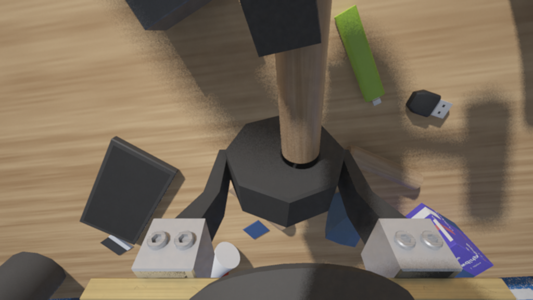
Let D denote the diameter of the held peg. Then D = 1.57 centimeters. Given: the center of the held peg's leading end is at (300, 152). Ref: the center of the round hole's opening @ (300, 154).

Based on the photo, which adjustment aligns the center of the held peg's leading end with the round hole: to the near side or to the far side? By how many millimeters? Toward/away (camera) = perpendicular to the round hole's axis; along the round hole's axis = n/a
0.0 mm
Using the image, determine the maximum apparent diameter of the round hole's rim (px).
37
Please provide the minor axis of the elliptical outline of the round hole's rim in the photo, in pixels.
26
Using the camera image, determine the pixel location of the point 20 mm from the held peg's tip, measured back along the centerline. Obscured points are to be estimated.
(300, 115)
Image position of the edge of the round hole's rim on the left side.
(281, 151)
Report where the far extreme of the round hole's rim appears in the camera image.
(301, 141)
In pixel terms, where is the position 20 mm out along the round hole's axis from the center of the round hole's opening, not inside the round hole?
(305, 116)
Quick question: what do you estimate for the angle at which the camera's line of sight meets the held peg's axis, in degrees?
44.7
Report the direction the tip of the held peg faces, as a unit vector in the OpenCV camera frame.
[0.10, 0.71, 0.70]
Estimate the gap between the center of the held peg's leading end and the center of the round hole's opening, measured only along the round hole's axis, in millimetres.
0.7
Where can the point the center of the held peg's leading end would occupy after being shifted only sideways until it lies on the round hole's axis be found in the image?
(300, 152)
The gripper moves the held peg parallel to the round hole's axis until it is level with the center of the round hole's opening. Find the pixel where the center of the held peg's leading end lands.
(300, 154)
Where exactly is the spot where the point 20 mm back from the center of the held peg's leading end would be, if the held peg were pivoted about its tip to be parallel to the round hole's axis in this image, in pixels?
(305, 114)
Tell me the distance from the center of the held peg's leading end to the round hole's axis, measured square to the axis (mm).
0.0
